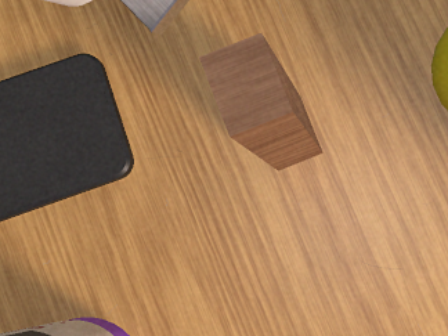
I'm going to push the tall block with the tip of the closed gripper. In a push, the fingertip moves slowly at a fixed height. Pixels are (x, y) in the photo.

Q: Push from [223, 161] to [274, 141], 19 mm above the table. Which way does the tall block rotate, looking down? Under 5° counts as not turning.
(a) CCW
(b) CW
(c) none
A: a
